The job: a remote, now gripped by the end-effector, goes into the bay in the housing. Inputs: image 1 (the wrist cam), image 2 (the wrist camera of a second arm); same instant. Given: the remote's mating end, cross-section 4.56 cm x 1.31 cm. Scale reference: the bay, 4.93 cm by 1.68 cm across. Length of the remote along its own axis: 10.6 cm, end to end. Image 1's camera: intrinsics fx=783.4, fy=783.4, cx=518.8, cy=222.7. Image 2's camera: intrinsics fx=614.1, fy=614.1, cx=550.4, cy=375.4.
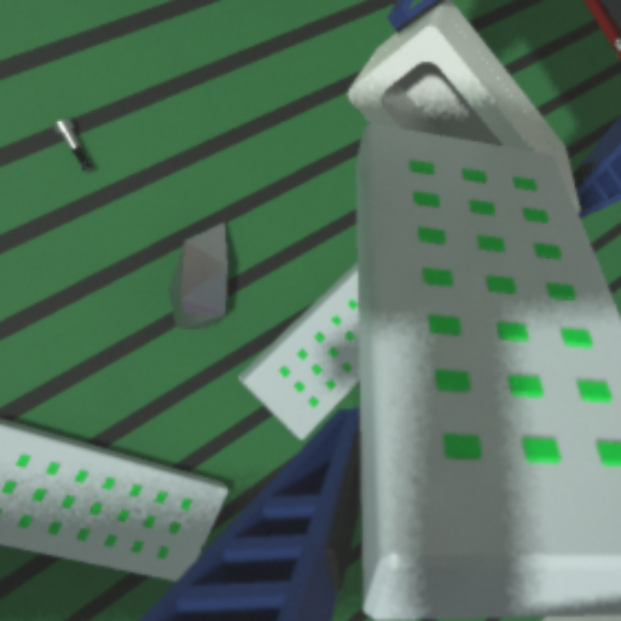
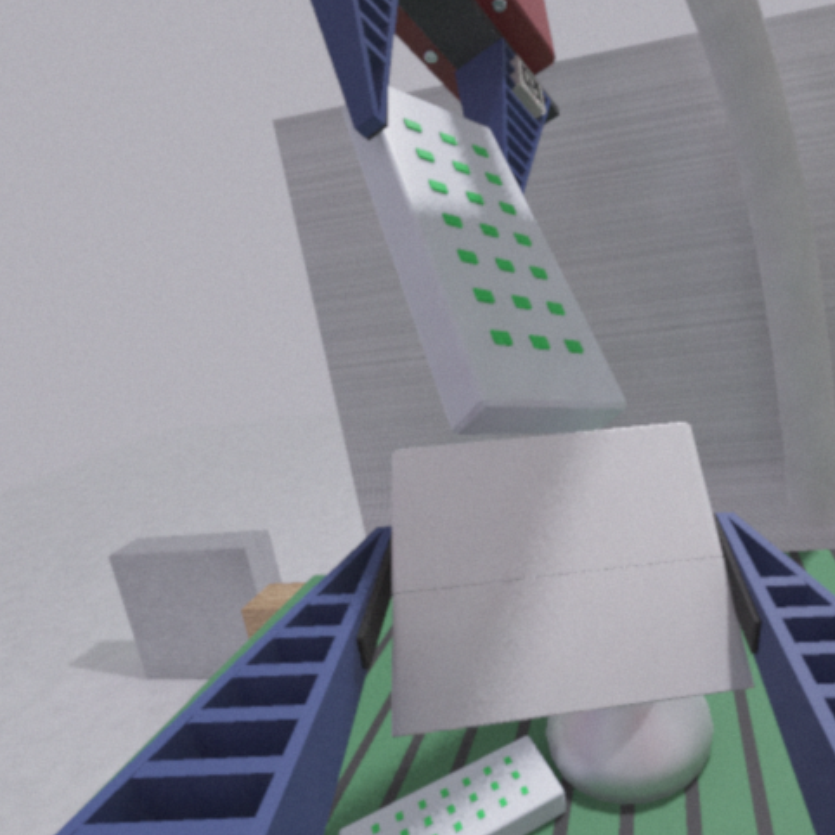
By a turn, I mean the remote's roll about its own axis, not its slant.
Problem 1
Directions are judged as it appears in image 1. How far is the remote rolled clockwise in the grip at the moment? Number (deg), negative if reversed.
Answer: 19
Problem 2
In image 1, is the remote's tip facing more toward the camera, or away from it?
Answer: Away
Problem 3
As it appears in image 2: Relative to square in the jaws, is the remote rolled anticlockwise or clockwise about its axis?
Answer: Anticlockwise
